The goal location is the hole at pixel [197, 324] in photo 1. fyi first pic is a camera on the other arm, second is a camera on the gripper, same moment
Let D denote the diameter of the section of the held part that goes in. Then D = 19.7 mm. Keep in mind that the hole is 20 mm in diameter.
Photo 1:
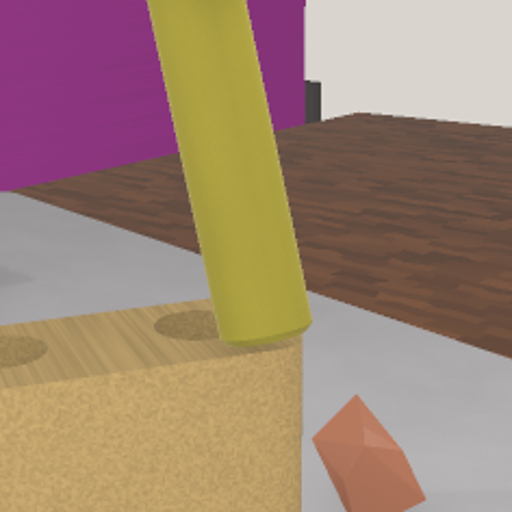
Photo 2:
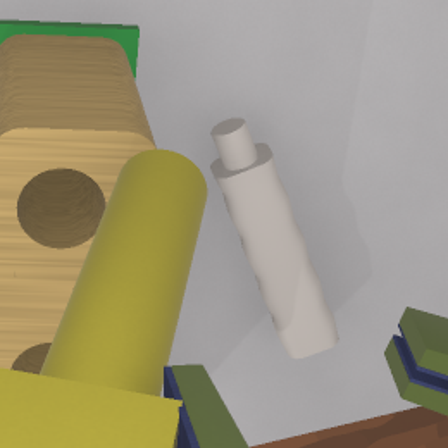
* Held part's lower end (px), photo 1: (267, 337)
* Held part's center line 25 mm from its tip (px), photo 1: (242, 220)
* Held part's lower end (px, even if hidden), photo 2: (163, 185)
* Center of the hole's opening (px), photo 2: (61, 209)
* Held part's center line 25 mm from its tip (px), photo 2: (143, 247)
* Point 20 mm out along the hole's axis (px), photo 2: (65, 251)
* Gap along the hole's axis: 3.3 mm
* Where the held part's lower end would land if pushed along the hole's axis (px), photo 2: (161, 179)
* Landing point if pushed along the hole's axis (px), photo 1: (267, 352)
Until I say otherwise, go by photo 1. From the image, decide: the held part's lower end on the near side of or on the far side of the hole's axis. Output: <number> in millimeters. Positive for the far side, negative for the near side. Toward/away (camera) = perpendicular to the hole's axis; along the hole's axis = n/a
-17.4
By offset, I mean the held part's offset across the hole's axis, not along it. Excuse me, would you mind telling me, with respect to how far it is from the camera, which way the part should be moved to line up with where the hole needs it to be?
Farther from the camera
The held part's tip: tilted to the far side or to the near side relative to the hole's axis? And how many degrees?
Near side, 12.6°
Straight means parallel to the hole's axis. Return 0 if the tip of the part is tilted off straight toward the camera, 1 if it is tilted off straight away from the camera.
0
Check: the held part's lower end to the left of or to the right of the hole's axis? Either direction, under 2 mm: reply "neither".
Right
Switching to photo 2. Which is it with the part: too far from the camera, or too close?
Too close to the camera, 2.5 mm.
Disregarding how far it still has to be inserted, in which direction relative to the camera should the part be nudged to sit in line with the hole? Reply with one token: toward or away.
away
